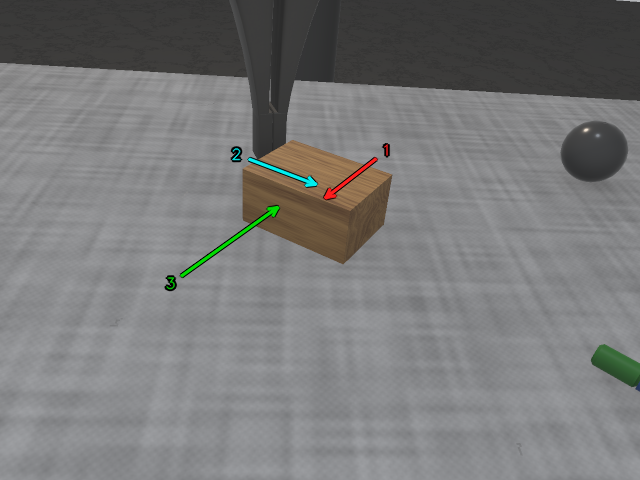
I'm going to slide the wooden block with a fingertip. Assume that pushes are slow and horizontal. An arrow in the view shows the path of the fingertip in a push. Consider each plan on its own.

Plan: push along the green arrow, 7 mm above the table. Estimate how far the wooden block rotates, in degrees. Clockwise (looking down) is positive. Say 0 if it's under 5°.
25

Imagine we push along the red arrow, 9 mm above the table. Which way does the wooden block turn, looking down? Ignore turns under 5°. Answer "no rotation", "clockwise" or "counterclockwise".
no rotation

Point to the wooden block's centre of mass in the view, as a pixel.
[316, 197]
